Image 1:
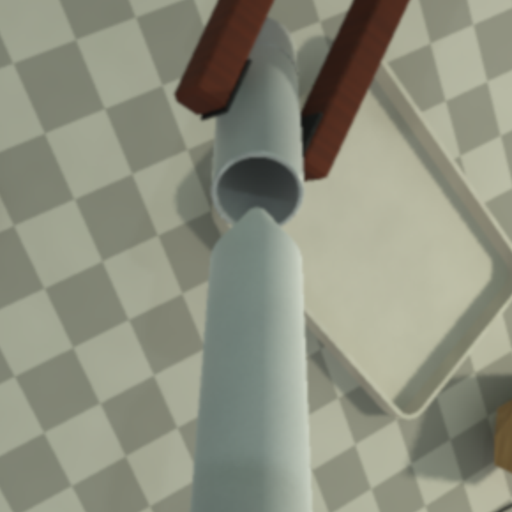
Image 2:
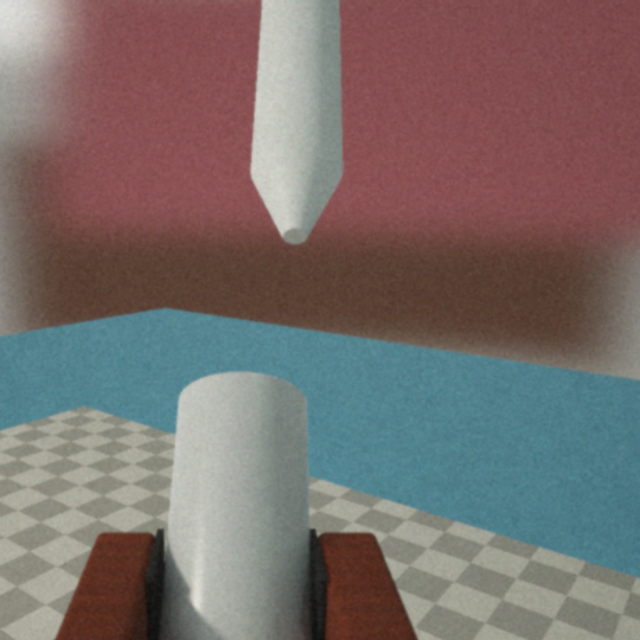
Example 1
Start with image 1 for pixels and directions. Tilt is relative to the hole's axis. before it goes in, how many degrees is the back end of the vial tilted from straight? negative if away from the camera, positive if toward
+2°
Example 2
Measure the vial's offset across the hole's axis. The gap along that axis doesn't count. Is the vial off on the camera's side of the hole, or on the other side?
the camera's side
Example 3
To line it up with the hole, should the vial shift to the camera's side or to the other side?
the other side
